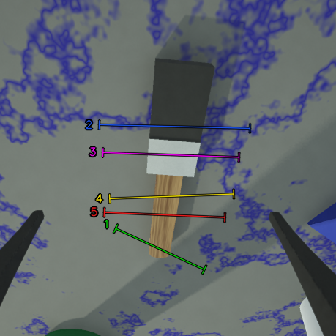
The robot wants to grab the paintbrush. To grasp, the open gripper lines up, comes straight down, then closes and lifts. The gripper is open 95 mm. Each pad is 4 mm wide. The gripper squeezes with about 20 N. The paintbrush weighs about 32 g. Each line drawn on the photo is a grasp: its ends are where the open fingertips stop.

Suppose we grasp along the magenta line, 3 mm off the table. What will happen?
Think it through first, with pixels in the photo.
Open fingertips: (103, 152) and (238, 157)
Way in: clear.
The fingers overlap it by 10 mm from their tips.
Width at the pads: 32 mm
Once gripped, the pads press on it head-on.
Weight: about 32 g
Center of mass: (170, 168), 9 mm horizontally from the middle of where it's gripped
The pads can hold that.
Answer: It's held firmly, and lifts cleanly.
